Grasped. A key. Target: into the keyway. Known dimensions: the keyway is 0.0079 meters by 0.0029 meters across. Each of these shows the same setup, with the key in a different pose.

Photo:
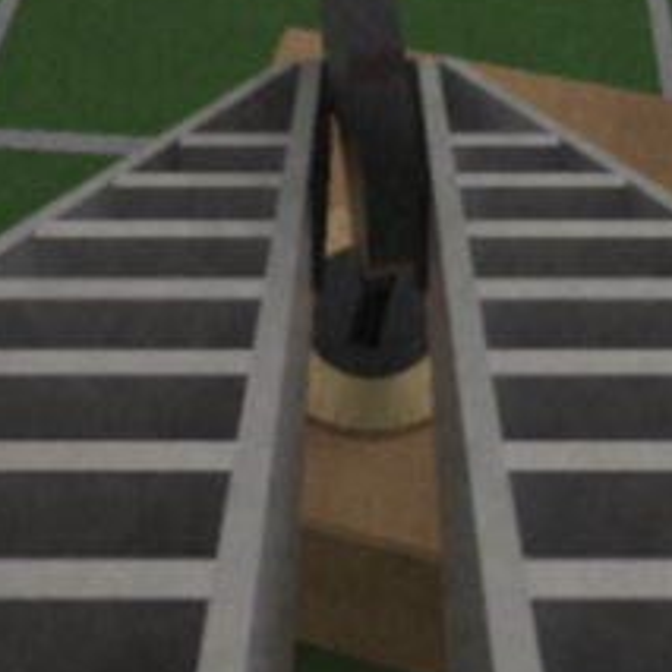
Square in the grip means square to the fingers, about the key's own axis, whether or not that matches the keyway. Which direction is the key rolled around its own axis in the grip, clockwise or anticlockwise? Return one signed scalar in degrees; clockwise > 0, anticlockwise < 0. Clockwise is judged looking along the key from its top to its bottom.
-10.3
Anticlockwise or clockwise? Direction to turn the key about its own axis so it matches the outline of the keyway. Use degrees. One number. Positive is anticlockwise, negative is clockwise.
-24.4
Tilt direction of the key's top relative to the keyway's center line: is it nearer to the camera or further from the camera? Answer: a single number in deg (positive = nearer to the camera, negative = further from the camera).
6.2

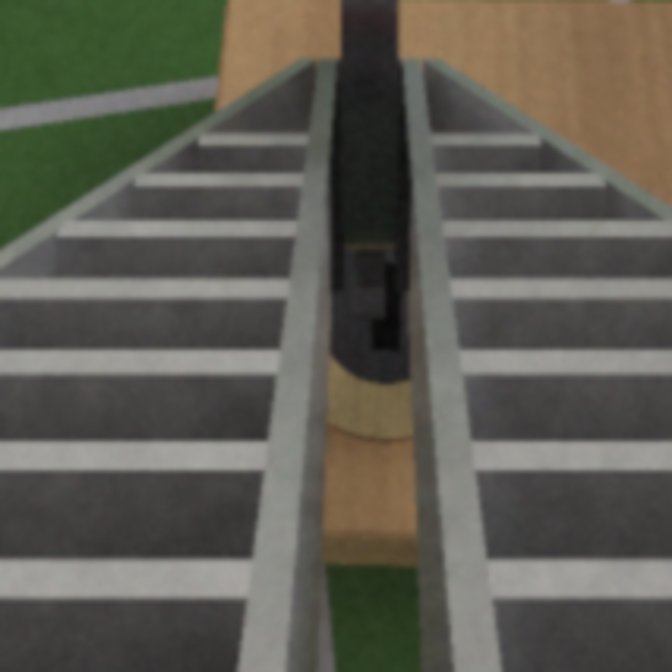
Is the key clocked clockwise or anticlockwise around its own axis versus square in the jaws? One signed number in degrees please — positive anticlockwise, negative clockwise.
0.0
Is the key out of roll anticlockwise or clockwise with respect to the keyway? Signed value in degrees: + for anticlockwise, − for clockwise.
2.0
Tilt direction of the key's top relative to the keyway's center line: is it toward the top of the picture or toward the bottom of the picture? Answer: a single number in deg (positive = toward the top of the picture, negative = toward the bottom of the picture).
20.3

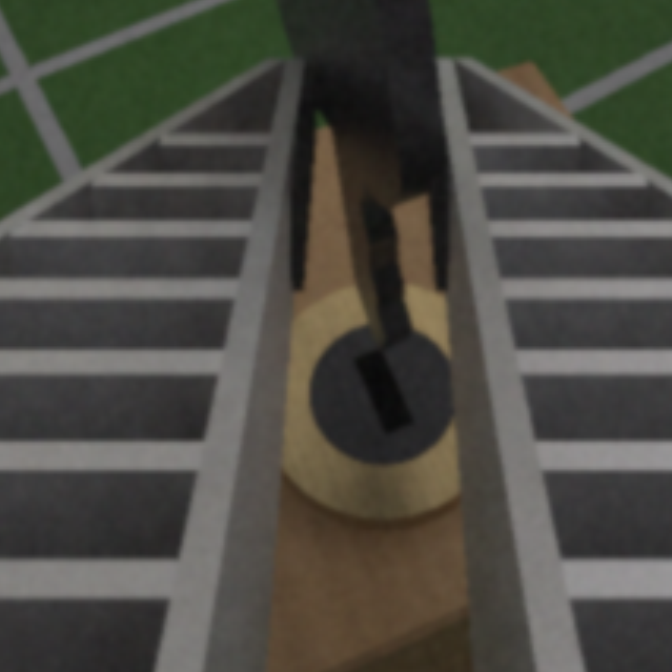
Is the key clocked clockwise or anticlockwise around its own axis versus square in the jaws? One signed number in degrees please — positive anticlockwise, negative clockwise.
22.8
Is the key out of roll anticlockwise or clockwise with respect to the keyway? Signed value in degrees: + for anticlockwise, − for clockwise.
1.5
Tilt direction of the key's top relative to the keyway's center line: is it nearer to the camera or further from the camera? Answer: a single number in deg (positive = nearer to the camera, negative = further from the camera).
-8.3
